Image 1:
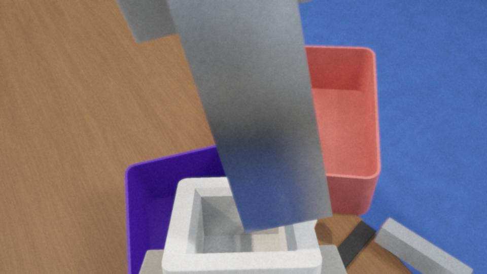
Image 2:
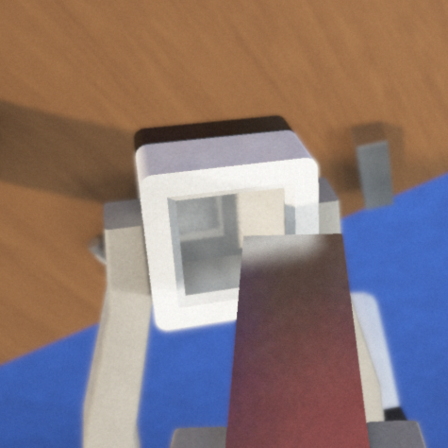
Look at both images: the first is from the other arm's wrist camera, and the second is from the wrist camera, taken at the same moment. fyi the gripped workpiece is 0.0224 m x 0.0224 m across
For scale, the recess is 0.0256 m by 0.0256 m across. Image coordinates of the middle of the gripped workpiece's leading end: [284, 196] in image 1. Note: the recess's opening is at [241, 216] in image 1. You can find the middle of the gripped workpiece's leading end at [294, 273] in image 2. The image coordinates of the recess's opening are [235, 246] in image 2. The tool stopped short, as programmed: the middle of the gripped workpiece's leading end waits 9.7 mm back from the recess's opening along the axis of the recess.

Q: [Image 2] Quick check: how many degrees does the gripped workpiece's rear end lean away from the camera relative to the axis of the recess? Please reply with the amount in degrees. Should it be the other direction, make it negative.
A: 1
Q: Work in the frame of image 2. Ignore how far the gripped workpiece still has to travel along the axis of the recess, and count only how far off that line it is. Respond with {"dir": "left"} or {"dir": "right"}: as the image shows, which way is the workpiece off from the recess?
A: {"dir": "right"}
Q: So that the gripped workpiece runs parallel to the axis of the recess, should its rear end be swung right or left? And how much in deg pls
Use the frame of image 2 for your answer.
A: 14° right
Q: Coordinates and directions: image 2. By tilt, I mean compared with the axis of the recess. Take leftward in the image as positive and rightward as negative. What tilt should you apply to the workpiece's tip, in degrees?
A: 14°
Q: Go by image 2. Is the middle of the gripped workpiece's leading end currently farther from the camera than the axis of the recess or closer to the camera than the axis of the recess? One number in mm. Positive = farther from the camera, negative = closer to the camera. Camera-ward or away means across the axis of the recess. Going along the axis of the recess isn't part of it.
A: 7
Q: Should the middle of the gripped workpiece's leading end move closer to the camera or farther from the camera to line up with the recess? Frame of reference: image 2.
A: closer
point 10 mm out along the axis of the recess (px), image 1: [240, 188]
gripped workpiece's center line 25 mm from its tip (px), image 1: [265, 121]
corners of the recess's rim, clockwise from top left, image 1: [200, 191], [280, 189], [289, 245], [193, 248]
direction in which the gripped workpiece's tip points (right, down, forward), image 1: [0.23, 0.81, 0.54]
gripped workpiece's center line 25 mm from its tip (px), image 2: [295, 345]
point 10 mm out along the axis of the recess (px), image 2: [242, 266]
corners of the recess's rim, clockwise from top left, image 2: [176, 204], [286, 190], [289, 284], [186, 300]
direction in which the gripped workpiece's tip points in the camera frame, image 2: [-0.04, -0.49, 0.87]
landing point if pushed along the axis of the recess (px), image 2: [285, 254]
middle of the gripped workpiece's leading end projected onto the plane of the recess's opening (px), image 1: [282, 224]
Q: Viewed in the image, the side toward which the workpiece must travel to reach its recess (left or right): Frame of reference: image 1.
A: Left
